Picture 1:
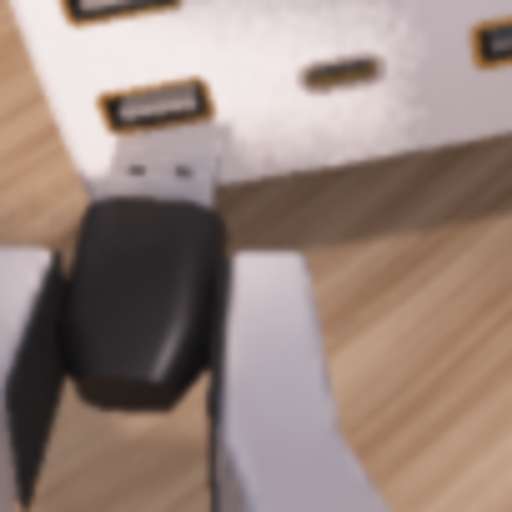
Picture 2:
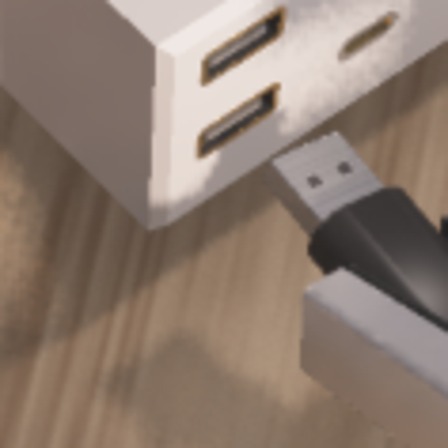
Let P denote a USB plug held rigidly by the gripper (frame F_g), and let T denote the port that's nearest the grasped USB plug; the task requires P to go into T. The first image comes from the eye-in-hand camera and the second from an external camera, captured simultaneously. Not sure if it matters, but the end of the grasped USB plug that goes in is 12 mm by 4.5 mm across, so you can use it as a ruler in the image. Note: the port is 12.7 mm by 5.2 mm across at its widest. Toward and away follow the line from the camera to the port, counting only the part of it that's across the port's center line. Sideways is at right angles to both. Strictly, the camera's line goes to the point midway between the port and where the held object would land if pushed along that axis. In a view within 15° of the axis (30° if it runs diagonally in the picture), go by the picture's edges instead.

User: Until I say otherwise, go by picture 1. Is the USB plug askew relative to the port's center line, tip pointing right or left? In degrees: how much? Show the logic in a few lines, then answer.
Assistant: Tip at [168, 150]
30 mm back along its center line: [132, 360]
If it were straight, that would be at [147, 344]
The difference has a component of 12.9 px left
At about 10.34 px/mm, that's 12.9 / 10.34 = 1.2 mm
Its back end leans asin(1.2 / 30) = 2° that way, so its tip points right
=> Right, 2 degrees

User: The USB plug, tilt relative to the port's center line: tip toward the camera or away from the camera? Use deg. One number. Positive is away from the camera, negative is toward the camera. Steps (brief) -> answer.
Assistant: If it were straight, the USB plug would be seen about 40° from end-on
It's seen about 45° from end-on
Its back end leans 45 - 40 = 5° away from the camera, so its tip points toward the camera
=> -5

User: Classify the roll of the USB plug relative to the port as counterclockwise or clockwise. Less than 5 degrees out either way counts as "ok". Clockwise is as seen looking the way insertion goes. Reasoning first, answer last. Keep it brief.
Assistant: Across its tip, its midline runs from [117, 147] to [219, 152]
Matched to the port, that would run from [119, 155] to [218, 144]
So it's rolled about 12° clockwise
=> Clockwise

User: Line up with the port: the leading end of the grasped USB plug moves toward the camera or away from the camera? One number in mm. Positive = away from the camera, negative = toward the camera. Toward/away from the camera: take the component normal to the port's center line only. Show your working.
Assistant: Picture 1: tip at [168, 150], port at [155, 106]
Picture 2: tip at [299, 155], port at [237, 121]
Let g be the gap along the axis, d the offset away from picture 1's camera, and s the offset to the right in picture 1
s ≈ 2.1 mm
In picture 1 it looks 4.9 mm out along the axis: 0.61 g + 0.79 d - 0.01 s = 4.9
In picture 2 it looks 9.1 mm out along the axis: 0.9 g + 0.29 d + 0.32 s = 9.1
Solving: g = 9.8 mm, d = -1.3 mm
=> +1.3

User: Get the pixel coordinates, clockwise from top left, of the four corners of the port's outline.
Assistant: [101, 98], [200, 81], [210, 114], [113, 130]

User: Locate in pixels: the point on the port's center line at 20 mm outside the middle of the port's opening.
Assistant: [141, 215]

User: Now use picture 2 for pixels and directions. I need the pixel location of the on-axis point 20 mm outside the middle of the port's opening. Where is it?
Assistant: [336, 214]

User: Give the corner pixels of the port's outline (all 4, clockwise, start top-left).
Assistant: [202, 133], [274, 86], [272, 109], [201, 155]

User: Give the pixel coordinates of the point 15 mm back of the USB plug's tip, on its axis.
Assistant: [366, 234]

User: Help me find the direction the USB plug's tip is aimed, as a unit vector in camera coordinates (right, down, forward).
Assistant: [-0.57, -0.71, 0.42]

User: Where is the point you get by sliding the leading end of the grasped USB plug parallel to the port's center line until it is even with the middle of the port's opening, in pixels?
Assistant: [251, 110]

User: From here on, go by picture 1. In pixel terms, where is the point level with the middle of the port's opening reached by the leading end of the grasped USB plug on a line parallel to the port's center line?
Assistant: [173, 100]
